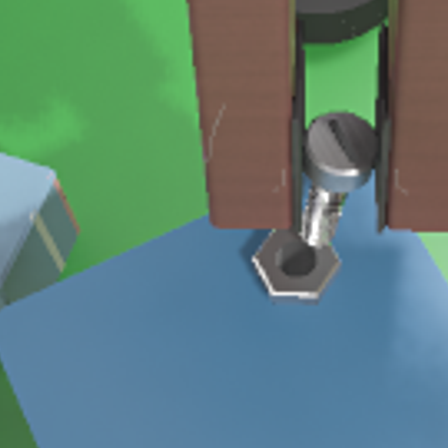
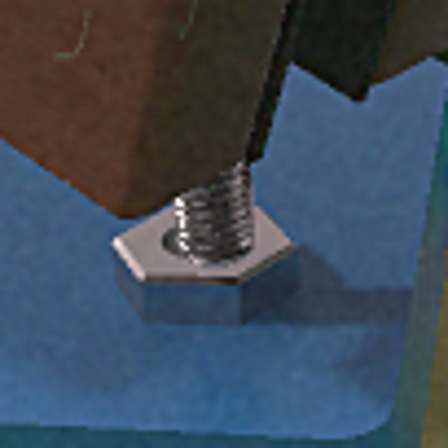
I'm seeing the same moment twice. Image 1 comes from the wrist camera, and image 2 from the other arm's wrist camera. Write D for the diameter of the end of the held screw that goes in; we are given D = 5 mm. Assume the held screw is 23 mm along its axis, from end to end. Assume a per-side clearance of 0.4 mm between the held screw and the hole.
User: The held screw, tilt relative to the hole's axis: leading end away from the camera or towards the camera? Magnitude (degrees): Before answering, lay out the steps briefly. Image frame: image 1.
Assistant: Leading end at (317, 232)
20 mm back along its center line: (338, 155)
If it were straight, that would be at (317, 163)
The difference has a component of 8.9 px away from the camera
At about 7.11 px/mm, that's 8.9 / 7.11 = 1.3 mm
Its back end leans asin(1.3 / 20) = 4° that way, so its leading end points towards the camera
Answer: Towards, 4 deg
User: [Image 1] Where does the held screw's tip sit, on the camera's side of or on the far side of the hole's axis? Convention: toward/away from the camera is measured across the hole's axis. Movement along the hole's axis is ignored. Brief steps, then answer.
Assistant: Image 1: leading end at (317, 232), hole at (296, 258)
Image 2: leading end at (217, 244), hole at (204, 239)
Let g be the gap along the axis, d the offset away from image 1's camera, and s the offset to the right in image 1
s ≈ 2.9 mm
In image 1 it looks 3.7 mm out along the axis: 0.4 g + 0.92 d - 0.02 s = 3.7
In image 2 it looks -0.4 mm out along the axis: 0.89 g - 0.28 d - 0.36 s = -0.4
Solving: g = 1.8 mm, d = 3.3 mm
Answer: Far side
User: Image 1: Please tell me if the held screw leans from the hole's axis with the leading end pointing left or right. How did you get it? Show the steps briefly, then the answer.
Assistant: Leading end at (317, 232)
20 mm back along its center line: (338, 155)
If it were straight, that would be at (317, 163)
The difference has a component of 21.8 px right
At about 8.06 px/mm, that's 21.8 / 8.06 = 2.7 mm
Its back end leans asin(2.7 / 20) = 8° that way, so its leading end points left
Answer: Left
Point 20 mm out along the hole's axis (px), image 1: (294, 194)
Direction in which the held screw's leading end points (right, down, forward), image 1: [-0.14, 0.45, 0.88]
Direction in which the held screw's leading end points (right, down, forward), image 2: [0.06, 0.69, 0.72]
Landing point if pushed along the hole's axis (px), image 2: (219, 269)
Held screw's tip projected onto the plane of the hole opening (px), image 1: (317, 237)
